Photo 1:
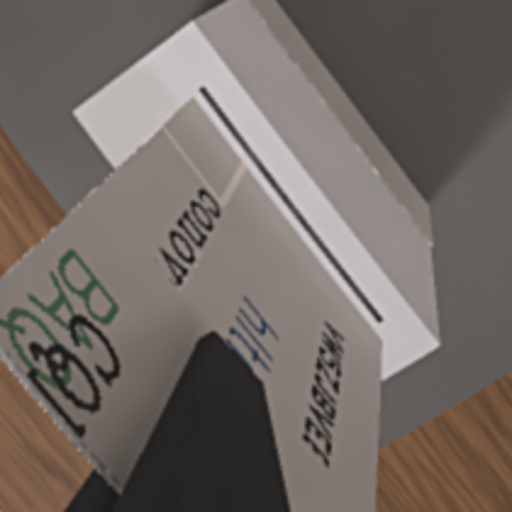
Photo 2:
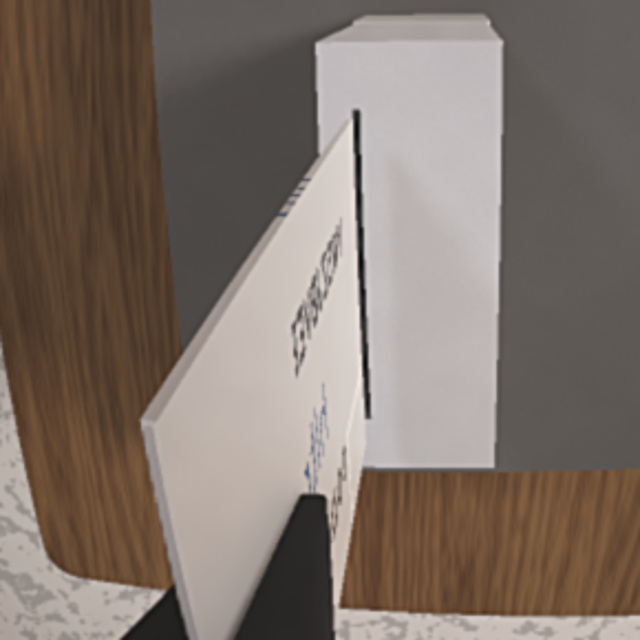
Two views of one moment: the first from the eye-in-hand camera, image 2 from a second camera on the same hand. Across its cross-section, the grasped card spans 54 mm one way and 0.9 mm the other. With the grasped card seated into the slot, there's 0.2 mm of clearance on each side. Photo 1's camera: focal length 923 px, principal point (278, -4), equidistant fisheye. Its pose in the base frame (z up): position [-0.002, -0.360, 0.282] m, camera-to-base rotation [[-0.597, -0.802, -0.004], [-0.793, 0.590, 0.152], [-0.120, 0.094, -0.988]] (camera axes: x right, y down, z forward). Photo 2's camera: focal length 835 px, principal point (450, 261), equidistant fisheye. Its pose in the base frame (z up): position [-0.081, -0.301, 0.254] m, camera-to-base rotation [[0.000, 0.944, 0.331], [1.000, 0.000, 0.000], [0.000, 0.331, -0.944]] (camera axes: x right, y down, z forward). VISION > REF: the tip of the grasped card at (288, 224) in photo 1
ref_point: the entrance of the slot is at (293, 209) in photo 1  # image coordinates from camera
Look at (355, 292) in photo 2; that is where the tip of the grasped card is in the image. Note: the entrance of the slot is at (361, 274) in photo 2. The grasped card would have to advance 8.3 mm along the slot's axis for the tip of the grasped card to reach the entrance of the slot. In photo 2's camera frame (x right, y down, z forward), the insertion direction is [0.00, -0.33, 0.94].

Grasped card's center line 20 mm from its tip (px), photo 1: (273, 268)
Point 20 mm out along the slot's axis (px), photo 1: (279, 249)
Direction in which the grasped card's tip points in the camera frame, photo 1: [0.12, -0.09, 0.99]
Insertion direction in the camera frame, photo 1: [0.12, -0.09, 0.99]
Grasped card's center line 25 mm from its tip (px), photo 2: (335, 364)
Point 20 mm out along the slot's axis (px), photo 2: (347, 323)
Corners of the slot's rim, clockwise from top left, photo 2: (352, 115), (360, 115), (371, 413), (364, 413)
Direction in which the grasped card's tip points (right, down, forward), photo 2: [0.00, -0.33, 0.94]
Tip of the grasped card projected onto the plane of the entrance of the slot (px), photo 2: (361, 274)
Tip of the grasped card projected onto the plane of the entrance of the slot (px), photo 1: (293, 209)
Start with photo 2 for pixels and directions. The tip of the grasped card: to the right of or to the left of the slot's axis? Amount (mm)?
0 mm
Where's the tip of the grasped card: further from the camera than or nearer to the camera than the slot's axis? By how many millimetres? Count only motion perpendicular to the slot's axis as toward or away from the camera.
0 mm
